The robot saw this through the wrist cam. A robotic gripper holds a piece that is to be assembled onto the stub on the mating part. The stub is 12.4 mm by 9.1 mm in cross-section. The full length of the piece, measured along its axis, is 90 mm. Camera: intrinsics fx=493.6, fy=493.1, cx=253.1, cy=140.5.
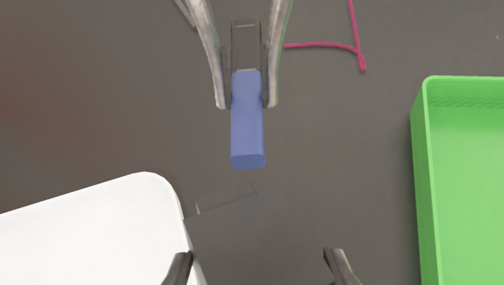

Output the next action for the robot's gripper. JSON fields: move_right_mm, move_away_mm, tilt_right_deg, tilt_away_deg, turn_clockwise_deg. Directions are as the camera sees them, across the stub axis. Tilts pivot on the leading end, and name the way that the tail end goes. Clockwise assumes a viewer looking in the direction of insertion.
{"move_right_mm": 8.1, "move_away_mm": -5.4, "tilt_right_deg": -21, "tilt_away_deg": 11, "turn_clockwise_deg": -5}

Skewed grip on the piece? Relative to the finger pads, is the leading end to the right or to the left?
Left

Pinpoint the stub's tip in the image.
(247, 162)

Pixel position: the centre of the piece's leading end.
(225, 205)

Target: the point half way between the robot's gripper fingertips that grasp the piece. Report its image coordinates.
(258, 253)

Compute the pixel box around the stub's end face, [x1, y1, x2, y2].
[229, 153, 265, 170]

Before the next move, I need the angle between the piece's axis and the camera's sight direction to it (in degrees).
50 degrees

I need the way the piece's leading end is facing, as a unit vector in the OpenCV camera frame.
[-0.37, -0.60, 0.71]

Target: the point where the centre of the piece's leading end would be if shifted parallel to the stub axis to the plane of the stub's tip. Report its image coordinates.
(226, 170)

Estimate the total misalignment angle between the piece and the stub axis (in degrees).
23 degrees
